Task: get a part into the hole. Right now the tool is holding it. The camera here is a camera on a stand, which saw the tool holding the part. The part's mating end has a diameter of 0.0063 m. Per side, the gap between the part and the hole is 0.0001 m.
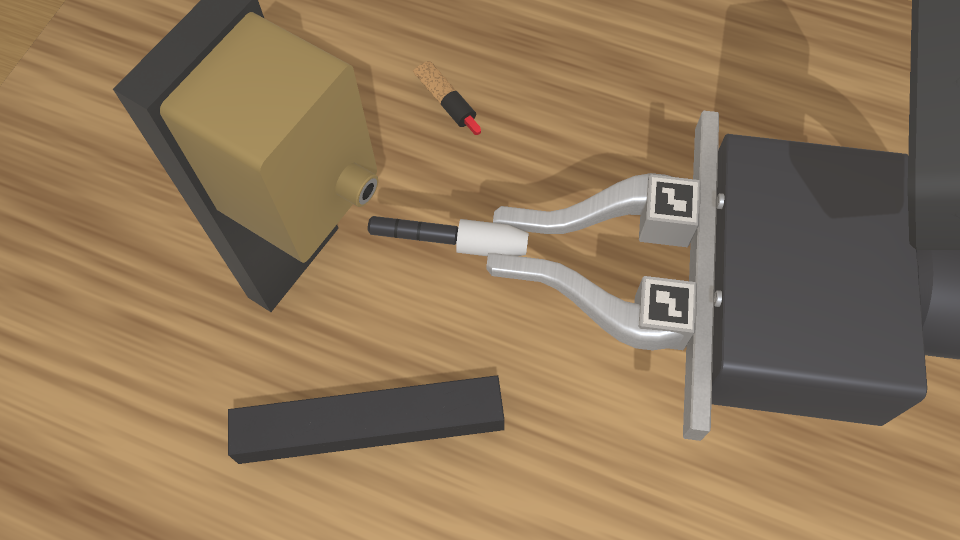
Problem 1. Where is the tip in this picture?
[369, 225]
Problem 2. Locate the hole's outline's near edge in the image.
[364, 189]
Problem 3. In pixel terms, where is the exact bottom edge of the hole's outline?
[363, 199]
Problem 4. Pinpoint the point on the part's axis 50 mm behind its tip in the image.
[519, 243]
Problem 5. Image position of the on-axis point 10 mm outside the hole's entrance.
[392, 205]
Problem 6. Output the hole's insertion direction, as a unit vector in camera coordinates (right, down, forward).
[-0.84, -0.49, 0.25]
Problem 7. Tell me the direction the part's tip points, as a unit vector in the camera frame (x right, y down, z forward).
[-0.99, -0.12, 0.05]
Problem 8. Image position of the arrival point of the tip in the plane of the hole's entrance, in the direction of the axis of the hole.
[350, 214]
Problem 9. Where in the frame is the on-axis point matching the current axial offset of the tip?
[386, 202]
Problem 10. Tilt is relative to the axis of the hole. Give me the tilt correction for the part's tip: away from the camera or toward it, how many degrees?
Away from the camera, 11°
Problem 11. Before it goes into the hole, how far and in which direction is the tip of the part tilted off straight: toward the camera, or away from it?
11° toward the camera
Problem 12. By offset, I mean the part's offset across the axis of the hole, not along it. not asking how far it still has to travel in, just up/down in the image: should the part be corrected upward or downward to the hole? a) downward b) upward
b
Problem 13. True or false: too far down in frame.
True
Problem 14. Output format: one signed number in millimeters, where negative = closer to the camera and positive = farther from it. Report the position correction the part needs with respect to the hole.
3
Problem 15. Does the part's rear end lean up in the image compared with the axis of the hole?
yes
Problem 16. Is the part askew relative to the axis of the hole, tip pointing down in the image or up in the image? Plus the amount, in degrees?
down, 23°
